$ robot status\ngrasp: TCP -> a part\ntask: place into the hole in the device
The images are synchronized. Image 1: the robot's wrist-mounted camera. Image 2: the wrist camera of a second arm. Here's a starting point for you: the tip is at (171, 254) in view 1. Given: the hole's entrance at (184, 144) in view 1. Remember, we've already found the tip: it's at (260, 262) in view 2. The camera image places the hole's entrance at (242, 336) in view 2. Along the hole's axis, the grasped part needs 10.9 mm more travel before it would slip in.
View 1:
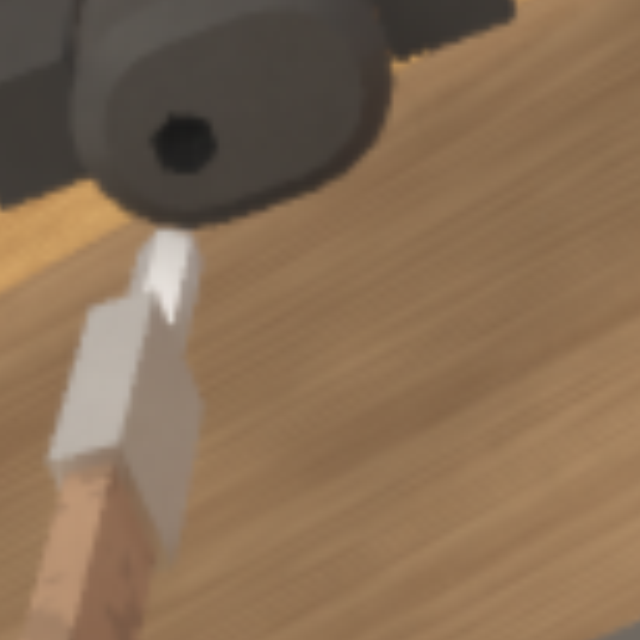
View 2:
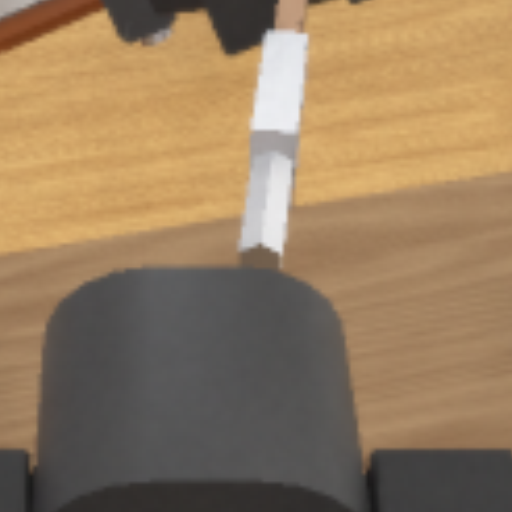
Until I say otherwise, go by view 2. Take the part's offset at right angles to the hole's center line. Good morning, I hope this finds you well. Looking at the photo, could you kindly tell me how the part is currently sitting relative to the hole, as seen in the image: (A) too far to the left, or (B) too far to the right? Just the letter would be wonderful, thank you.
B
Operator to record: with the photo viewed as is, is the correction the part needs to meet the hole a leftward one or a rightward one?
Leftward
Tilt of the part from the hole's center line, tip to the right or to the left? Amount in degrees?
Left, 8°
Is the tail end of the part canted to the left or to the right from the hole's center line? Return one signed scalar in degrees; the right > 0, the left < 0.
8
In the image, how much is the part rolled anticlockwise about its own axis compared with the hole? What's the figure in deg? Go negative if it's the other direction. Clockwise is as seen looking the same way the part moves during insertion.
0
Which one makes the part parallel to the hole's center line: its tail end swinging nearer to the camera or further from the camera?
Nearer
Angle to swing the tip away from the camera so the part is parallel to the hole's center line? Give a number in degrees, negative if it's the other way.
4
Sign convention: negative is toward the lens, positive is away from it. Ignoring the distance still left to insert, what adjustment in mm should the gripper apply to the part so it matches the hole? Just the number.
-3.0
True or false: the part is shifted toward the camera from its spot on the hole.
False
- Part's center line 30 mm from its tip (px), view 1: (107, 530)
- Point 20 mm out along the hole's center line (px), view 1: (190, 259)
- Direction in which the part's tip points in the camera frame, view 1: [0.19, -0.52, 0.83]
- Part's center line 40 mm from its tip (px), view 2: (292, 8)
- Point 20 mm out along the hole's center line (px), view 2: (229, 162)
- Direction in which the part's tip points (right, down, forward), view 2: [-0.17, 0.62, -0.77]
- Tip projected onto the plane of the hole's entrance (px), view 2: (269, 363)
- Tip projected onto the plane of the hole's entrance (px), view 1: (169, 192)
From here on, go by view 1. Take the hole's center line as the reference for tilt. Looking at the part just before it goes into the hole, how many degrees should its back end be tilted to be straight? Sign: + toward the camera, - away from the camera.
+5°
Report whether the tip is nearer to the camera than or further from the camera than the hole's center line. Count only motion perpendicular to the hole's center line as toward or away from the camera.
Further
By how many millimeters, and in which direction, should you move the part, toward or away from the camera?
3.3 mm toward the camera
